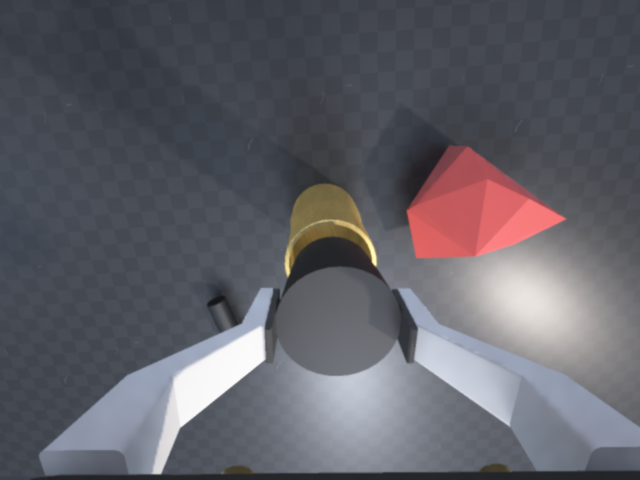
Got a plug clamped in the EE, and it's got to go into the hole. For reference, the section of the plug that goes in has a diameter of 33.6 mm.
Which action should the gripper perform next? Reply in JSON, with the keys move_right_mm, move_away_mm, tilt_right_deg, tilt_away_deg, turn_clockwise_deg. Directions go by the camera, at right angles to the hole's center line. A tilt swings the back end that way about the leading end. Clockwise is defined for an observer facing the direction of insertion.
{"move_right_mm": 0.0, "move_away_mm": 0.0, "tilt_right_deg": 0, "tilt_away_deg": 0, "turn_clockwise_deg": 0}

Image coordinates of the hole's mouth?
(330, 264)

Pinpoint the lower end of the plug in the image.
(332, 274)

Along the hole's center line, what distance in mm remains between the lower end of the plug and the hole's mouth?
10.1 mm

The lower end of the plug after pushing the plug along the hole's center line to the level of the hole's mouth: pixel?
(330, 264)
